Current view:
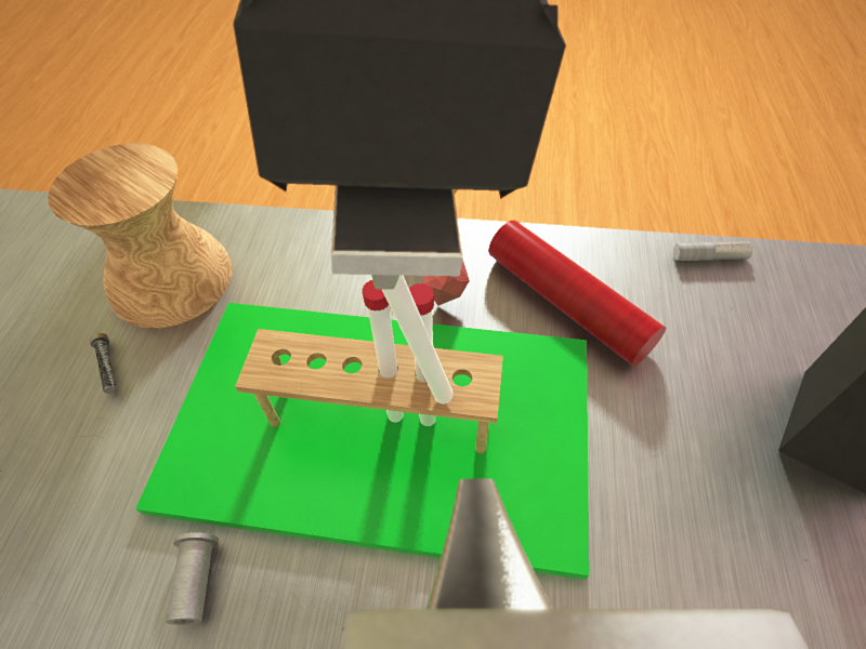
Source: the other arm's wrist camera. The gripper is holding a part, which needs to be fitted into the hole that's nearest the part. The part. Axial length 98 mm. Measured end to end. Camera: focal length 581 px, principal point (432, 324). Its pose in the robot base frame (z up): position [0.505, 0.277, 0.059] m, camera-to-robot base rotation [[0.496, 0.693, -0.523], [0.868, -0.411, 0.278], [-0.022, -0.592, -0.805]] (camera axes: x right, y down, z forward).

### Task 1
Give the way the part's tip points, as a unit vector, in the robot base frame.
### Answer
[0.12, 0.18, -0.98]

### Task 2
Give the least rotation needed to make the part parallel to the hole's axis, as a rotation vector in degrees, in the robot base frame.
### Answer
[-10, 7, 0]

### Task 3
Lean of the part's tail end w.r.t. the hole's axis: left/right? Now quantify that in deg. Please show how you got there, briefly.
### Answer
Tip at (444, 396)
50 mm back along its center line: (412, 326)
If it were straight, that would be at (443, 325)
The difference has a component of 31.0 px left
At about 2.85 px/mm, that's 31.0 / 2.85 = 10.9 mm
Its tail end leans asin(10.9 / 50) = 13° that way, so its tip points right
Final answer: left, 13°

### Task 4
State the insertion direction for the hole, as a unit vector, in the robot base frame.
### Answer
[0.00, 0.00, -1.00]

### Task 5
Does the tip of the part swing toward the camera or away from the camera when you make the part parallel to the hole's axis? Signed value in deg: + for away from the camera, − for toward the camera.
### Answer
0

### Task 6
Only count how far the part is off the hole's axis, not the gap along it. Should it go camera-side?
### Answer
No.

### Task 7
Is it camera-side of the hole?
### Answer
Yes.

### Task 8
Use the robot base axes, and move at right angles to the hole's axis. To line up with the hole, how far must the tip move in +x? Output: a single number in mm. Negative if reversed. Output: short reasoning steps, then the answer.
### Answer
Move right ≈ 7.5 mm, along [0.52, 0.85, 0.00]
Move away from the camera ≈ 10.6 mm, along [-0.85, 0.52, 0.00]
x: 7.5 × 0.52 + 10.6 × -0.85 = -5.1 mm
Final answer: -5.1

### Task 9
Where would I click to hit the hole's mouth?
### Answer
(462, 377)

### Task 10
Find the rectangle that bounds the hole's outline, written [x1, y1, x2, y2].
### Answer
[452, 369, 472, 386]

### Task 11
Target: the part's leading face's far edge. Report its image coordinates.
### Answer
(444, 388)

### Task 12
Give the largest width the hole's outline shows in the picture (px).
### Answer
20 px

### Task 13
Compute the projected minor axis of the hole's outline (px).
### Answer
17 px

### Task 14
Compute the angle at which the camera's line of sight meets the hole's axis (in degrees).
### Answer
31°

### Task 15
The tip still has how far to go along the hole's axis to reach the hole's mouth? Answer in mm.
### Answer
2.5 mm

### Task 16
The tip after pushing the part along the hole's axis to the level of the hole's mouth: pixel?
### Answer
(444, 399)

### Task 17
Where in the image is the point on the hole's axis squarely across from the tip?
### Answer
(462, 374)
